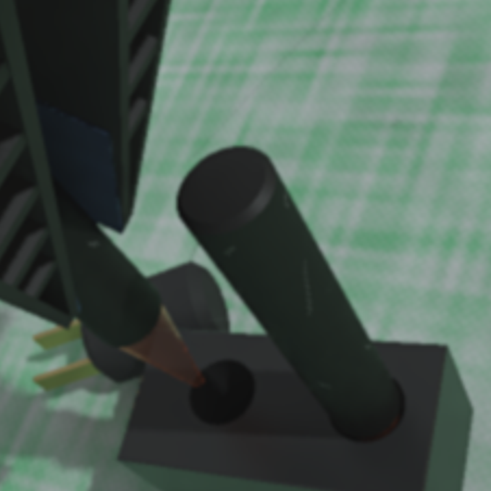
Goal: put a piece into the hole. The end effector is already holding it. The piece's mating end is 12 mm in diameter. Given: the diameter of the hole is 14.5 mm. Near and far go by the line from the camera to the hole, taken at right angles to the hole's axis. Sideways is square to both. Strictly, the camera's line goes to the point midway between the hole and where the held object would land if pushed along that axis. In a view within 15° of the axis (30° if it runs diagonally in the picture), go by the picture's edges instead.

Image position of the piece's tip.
(198, 381)
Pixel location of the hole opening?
(221, 391)
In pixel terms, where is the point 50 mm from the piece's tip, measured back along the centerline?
(75, 262)
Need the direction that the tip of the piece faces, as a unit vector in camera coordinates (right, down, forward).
[0.41, 0.44, 0.80]
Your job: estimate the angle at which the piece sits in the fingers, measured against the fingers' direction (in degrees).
27°
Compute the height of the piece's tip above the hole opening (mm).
2.3 mm
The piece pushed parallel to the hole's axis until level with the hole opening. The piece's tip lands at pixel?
(202, 386)
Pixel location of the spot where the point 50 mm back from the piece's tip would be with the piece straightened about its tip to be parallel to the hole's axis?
(71, 253)
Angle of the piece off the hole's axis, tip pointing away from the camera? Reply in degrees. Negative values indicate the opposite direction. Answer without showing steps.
+2
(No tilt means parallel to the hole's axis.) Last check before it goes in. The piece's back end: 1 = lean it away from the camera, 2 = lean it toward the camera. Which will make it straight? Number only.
1
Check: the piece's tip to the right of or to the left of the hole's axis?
left
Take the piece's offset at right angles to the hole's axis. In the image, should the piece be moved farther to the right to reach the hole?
Yes
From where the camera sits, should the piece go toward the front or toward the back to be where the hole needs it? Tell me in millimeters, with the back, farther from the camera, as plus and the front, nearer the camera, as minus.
-4.2 mm
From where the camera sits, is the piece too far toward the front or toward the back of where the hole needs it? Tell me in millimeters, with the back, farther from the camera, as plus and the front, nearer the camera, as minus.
+4.2 mm
